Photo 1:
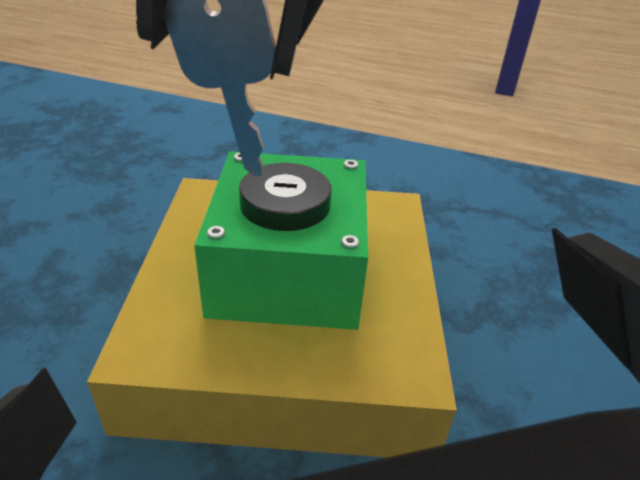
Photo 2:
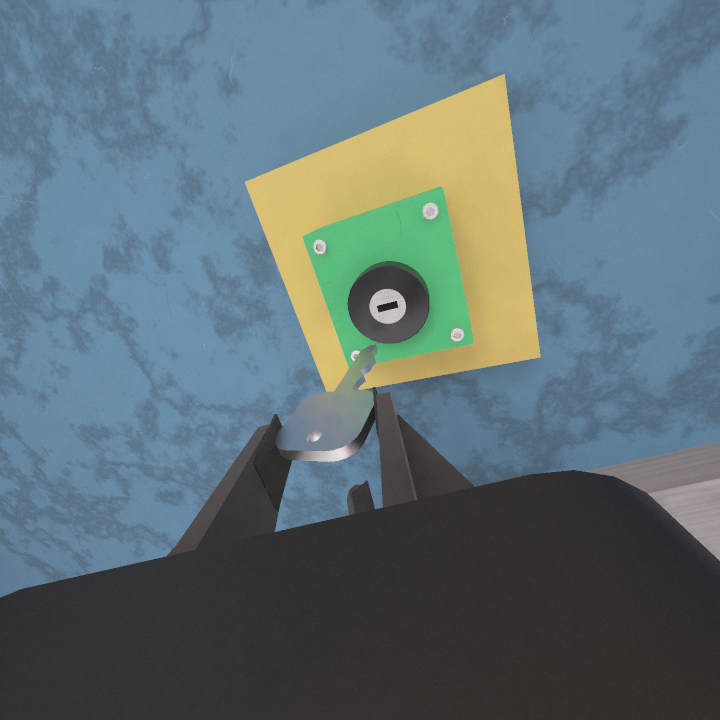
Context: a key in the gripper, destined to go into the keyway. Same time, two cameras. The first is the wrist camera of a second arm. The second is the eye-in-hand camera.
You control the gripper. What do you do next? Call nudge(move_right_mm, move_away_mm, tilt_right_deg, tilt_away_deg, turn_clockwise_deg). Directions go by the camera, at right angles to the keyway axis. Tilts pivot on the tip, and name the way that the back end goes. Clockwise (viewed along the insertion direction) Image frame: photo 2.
nudge(0.3, -12.5, 8, -8, 0)

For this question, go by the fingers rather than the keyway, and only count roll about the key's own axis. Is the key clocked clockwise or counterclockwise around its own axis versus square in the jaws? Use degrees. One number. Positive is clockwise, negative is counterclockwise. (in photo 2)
-1
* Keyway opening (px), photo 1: (285, 185)
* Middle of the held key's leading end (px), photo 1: (259, 173)
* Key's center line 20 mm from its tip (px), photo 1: (242, 112)
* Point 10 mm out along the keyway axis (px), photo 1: (285, 158)
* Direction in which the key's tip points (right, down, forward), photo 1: [0.16, 0.75, 0.64]
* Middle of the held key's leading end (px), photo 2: (374, 347)
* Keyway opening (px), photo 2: (387, 306)
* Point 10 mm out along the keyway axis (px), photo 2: (384, 316)
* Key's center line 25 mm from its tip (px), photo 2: (349, 388)
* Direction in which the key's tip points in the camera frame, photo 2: [0.36, -0.51, 0.78]
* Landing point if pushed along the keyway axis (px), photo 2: (377, 336)
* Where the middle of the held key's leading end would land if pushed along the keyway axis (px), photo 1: (259, 202)

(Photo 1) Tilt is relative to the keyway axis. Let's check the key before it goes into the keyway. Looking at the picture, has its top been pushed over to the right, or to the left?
Left
